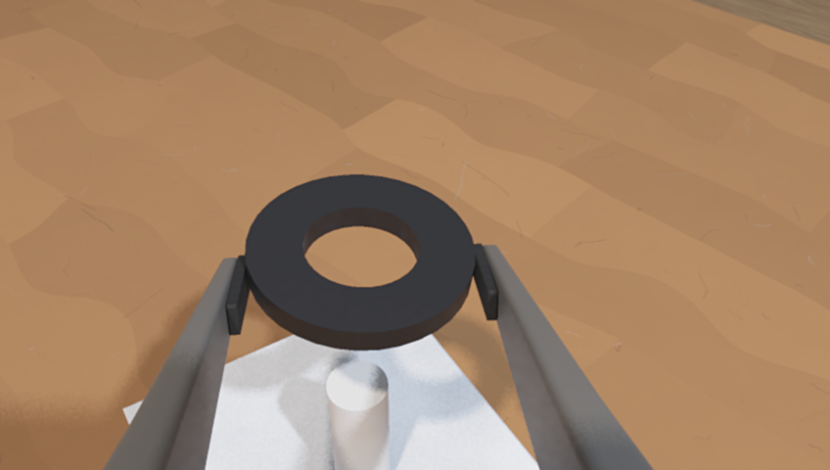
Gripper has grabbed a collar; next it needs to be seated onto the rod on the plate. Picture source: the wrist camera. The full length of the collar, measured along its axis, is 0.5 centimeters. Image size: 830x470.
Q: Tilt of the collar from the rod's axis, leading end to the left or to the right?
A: left

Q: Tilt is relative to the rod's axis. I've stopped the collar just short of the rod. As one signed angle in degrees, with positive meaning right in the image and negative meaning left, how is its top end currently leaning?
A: 4°

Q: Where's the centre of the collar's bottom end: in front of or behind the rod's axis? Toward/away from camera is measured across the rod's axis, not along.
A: in front

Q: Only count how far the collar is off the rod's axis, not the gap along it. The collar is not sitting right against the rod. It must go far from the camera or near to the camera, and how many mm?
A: Far from the camera, by 1 mm.
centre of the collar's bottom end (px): (360, 264)
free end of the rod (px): (357, 384)
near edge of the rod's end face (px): (358, 410)
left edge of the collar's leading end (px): (246, 265)
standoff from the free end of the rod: 3.7 cm
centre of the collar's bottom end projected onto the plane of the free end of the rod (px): (366, 386)
